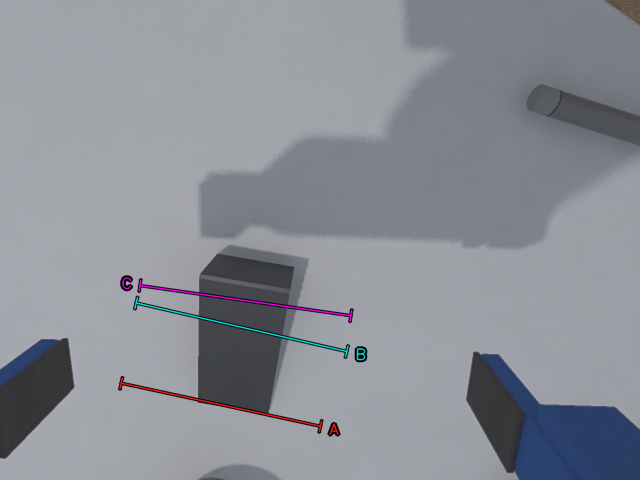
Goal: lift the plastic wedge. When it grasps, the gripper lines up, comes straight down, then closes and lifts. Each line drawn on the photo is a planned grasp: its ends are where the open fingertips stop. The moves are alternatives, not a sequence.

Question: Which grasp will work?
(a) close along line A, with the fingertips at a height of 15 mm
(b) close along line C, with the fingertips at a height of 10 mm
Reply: (b)
